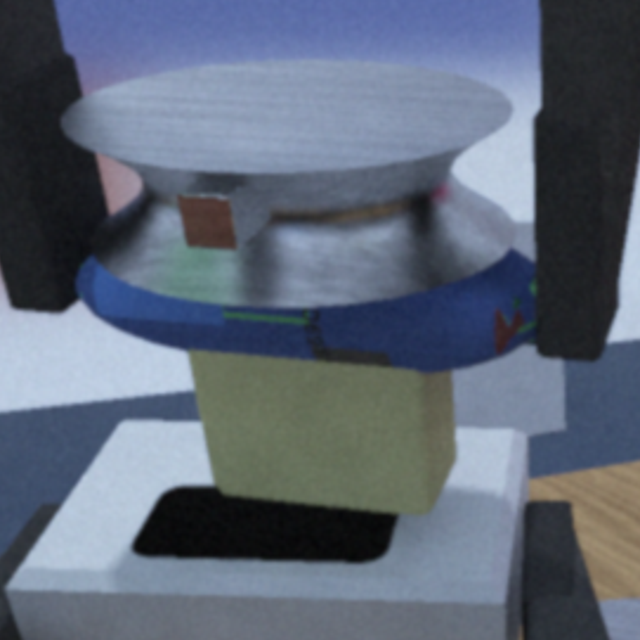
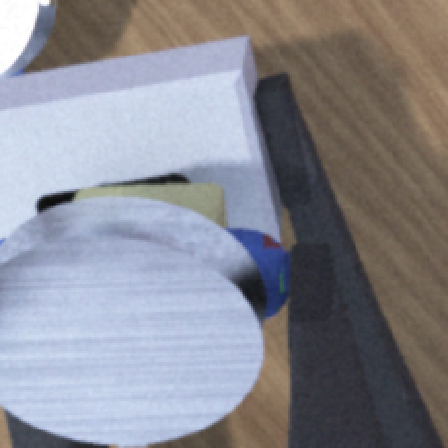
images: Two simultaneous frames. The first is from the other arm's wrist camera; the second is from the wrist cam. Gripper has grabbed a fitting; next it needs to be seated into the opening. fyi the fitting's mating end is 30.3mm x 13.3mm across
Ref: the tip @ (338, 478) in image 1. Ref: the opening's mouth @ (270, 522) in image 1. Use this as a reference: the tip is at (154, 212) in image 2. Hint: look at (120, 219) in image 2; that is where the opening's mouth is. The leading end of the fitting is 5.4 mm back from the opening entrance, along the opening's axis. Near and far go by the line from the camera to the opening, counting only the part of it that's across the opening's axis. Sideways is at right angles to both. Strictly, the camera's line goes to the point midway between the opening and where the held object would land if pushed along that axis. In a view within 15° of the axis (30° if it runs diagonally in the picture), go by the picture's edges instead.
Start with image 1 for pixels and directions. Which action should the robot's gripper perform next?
Turn the fitting 8.1° anticlockwise, as seen from its tail end. Move the fitting 0.0097 m to the left. Then guide it straight in.

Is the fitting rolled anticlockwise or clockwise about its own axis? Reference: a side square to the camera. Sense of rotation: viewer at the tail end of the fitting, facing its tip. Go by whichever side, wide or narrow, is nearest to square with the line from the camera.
Clockwise
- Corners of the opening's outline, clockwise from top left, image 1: (165, 483), (406, 489), (385, 564), (122, 557)
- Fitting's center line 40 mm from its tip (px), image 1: (300, 185)
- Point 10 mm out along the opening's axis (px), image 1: (259, 459)
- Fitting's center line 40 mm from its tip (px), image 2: (122, 318)
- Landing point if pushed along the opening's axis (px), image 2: (158, 200)
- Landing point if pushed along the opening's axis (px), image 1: (342, 511)

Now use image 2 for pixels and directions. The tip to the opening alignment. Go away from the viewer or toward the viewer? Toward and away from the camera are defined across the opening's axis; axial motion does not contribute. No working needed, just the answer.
Away

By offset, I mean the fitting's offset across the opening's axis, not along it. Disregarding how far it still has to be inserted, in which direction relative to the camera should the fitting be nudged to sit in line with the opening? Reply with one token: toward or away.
away

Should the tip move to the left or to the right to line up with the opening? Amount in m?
Left, 0.0063 m

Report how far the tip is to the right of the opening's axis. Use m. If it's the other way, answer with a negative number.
0.0063
